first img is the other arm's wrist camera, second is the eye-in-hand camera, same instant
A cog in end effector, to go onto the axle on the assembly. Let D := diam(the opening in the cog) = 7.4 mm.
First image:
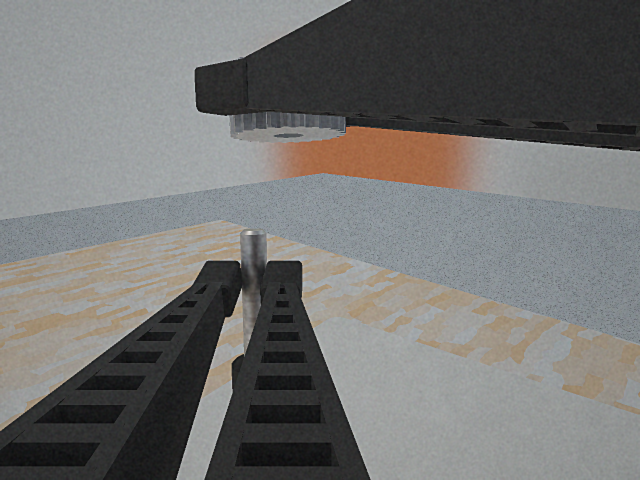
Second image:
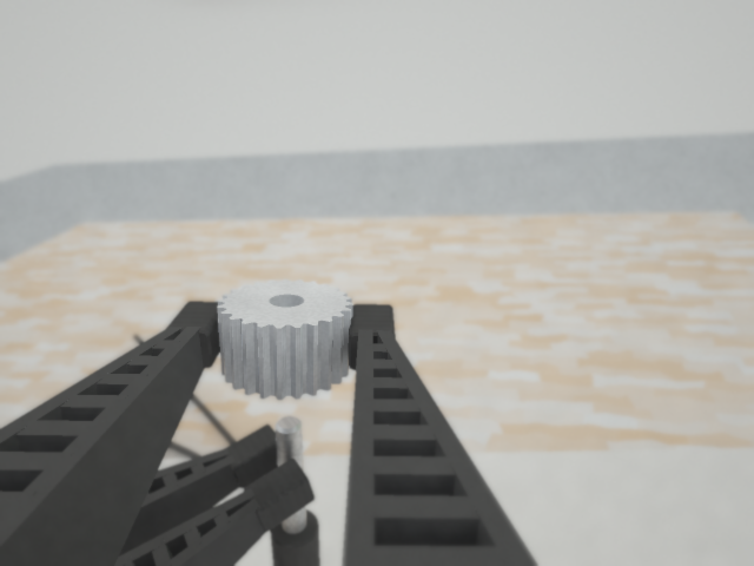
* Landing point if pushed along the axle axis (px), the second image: (292, 449)
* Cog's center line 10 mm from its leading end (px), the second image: (287, 324)

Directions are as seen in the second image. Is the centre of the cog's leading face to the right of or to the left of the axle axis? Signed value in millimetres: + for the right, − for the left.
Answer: 0.6

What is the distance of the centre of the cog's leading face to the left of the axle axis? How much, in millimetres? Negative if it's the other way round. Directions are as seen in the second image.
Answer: -0.6
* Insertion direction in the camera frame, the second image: [-0.02, 0.92, 0.40]

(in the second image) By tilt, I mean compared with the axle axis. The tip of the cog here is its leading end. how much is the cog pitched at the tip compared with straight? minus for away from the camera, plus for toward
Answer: +3°

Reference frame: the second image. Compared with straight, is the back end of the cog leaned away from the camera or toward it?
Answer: Away from the camera
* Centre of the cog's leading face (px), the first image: (288, 135)

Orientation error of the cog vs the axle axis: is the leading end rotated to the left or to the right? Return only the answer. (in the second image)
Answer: Left

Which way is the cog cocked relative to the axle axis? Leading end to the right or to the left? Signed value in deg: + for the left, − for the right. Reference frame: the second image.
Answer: 2
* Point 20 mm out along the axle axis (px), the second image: (284, 355)
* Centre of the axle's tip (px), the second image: (288, 422)
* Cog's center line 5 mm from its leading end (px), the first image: (287, 114)

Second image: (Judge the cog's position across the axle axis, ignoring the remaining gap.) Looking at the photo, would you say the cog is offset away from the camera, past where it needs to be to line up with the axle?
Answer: No

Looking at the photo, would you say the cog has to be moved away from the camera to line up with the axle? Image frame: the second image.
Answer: Yes
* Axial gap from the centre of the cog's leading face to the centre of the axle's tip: 23.8 mm
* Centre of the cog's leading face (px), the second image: (287, 365)
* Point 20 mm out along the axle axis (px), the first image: (250, 152)
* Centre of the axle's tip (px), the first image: (253, 229)
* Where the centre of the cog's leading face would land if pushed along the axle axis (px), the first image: (289, 231)
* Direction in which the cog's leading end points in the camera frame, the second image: [-0.05, 0.94, 0.34]

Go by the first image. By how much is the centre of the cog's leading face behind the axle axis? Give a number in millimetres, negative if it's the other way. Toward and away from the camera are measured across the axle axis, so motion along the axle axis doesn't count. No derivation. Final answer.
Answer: -4.7

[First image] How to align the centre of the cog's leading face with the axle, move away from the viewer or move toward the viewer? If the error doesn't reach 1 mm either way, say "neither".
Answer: Away
